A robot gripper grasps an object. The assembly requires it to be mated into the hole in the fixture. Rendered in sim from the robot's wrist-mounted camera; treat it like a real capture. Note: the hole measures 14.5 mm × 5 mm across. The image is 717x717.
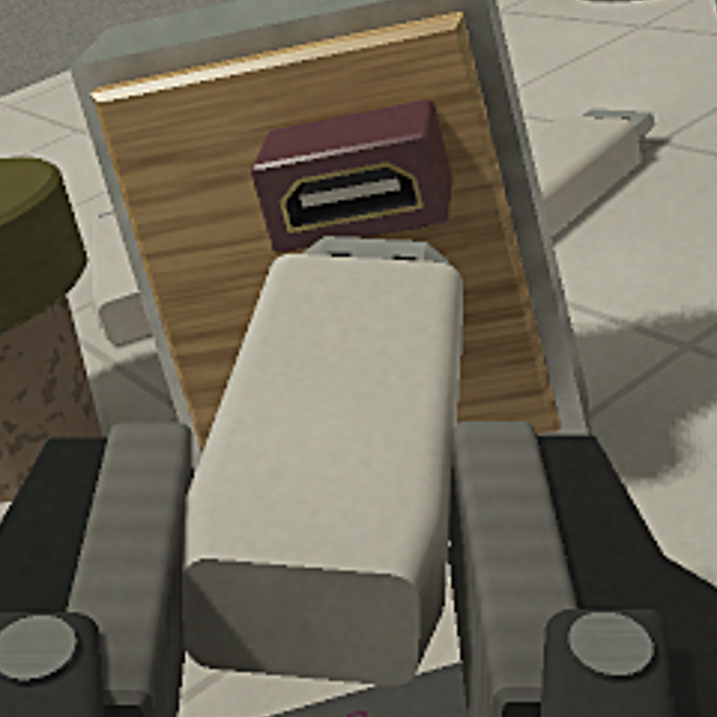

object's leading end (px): (375, 259)
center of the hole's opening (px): (348, 195)
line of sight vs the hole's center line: 25°
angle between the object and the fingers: 8°
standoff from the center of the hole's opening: 17.8 mm
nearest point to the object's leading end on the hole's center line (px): (328, 269)
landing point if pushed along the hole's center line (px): (390, 185)
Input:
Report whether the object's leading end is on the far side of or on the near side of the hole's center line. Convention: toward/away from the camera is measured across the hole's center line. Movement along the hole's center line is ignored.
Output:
near side
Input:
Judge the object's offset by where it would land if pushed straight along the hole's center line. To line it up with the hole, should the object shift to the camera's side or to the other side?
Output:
the other side
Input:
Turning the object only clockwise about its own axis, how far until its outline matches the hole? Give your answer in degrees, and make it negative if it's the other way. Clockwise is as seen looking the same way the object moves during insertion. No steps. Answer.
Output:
-15
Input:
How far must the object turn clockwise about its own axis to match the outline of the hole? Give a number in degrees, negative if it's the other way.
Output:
-15
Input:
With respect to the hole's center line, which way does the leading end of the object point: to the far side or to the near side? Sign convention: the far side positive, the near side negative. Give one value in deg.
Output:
0
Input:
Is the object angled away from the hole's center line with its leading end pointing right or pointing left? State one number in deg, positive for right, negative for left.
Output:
0
